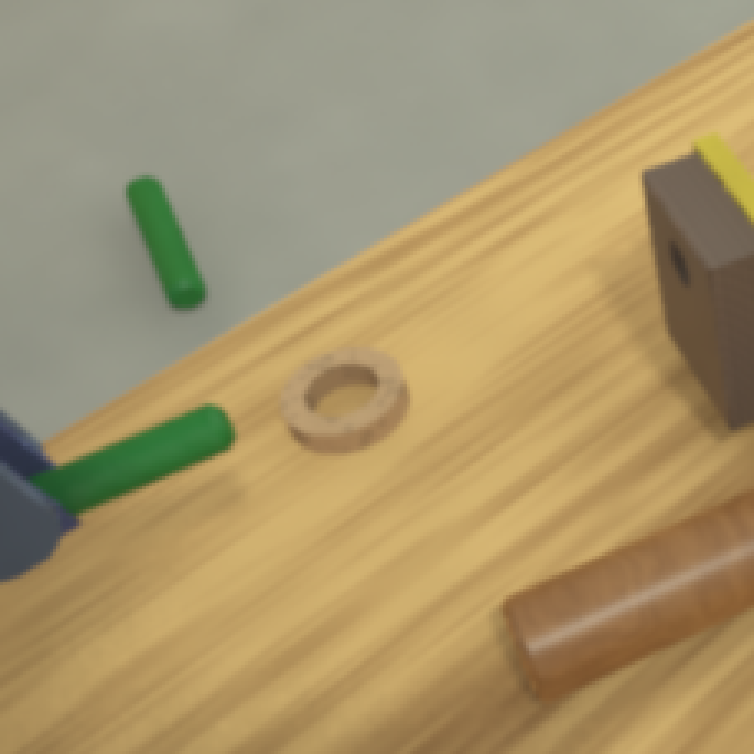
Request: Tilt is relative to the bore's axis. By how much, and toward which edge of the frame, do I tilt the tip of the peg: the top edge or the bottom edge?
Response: 3° toward the bottom edge
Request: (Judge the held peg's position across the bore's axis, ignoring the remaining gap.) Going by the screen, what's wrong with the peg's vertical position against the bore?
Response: It's high
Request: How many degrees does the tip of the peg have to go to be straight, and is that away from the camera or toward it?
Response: 8°, away from the camera
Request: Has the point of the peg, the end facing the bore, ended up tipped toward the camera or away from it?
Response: Toward the camera
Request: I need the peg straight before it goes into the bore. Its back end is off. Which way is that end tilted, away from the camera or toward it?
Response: Away from the camera.
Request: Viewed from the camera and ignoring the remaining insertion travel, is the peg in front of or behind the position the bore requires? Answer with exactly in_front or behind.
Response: in_front
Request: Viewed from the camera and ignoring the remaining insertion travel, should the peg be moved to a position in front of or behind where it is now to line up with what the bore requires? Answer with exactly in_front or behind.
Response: behind
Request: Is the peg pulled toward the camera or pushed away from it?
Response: pulled
